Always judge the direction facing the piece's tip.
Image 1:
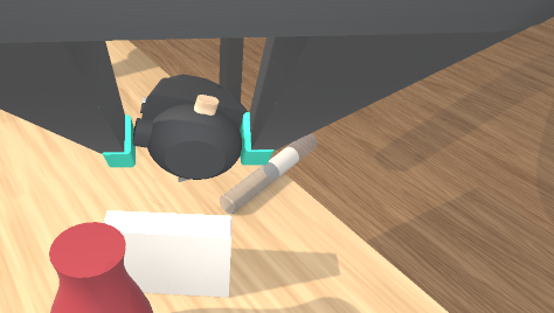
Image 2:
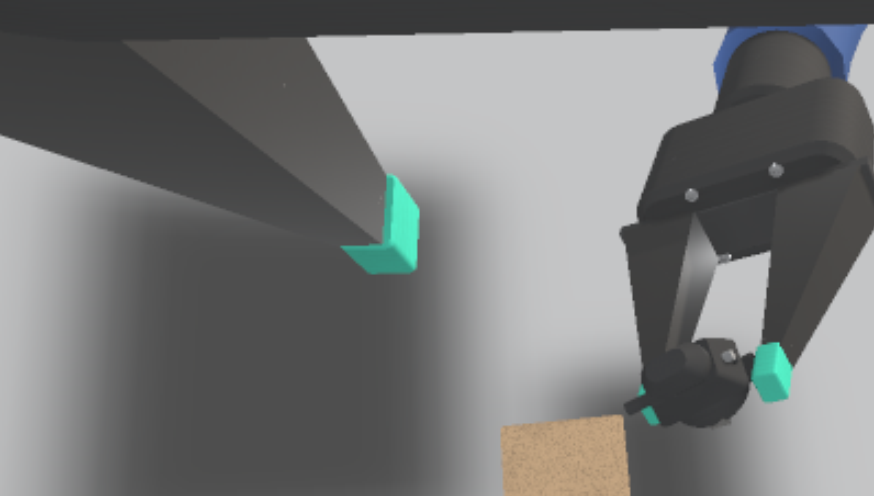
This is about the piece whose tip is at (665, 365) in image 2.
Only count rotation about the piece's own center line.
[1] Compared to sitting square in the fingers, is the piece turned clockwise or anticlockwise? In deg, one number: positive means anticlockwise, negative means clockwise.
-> 15
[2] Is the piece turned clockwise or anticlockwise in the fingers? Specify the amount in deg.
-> Anticlockwise, 15°
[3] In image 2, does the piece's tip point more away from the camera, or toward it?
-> Toward
